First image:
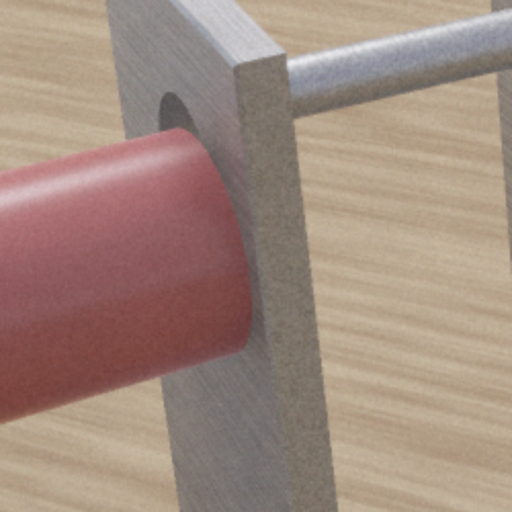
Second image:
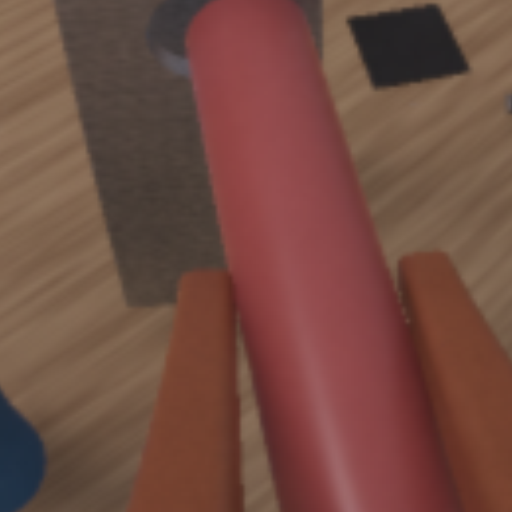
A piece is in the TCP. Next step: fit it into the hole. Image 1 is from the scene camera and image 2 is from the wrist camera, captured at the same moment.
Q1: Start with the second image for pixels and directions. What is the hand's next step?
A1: Tilt the piece's tail end 4.9° to the left, pivoting on its tip. Move the piece 5.9 mm to the left and 0.7 mm nearer to the camera. Then push it straight in.
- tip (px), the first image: x=204, y=241
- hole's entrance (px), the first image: x=194, y=205
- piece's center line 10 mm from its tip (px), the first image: x=90, y=272
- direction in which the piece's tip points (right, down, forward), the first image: [0.85, -0.23, 0.48]
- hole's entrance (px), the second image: x=209, y=33
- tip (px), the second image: x=247, y=37
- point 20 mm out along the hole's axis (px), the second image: x=217, y=125
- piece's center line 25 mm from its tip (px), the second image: x=276, y=151
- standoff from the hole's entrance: 1.0 mm
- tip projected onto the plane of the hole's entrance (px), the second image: x=246, y=33
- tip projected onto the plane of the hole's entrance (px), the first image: x=215, y=238
